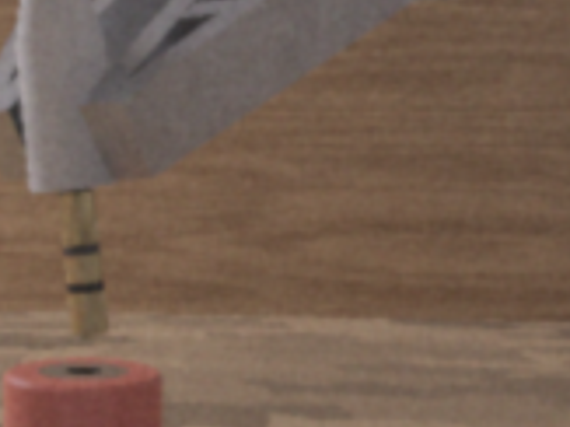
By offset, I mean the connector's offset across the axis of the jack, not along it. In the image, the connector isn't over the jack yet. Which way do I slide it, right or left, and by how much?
Left, 0.7 mm
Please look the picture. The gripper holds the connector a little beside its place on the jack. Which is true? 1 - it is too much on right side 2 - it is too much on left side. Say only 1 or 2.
1
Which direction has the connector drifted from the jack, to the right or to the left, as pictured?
It has drifted to the right.
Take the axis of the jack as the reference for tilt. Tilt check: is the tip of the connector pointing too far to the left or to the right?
right
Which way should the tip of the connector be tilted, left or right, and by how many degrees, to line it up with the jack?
Left, 6 degrees
